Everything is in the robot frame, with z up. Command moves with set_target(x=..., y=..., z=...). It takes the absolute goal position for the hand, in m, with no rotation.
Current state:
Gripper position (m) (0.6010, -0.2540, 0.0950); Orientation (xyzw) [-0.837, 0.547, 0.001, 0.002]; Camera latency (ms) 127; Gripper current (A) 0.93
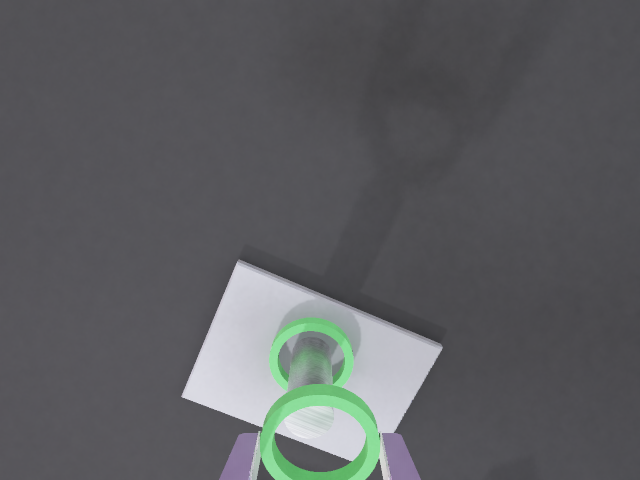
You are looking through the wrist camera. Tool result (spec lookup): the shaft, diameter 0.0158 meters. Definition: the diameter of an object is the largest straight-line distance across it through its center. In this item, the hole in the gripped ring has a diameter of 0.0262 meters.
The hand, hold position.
set_target(x=0.6010, y=-0.2540, z=0.0950)
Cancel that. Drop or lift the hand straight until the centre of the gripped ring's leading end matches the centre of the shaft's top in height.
set_target(x=0.6010, y=-0.2540, z=0.0839)
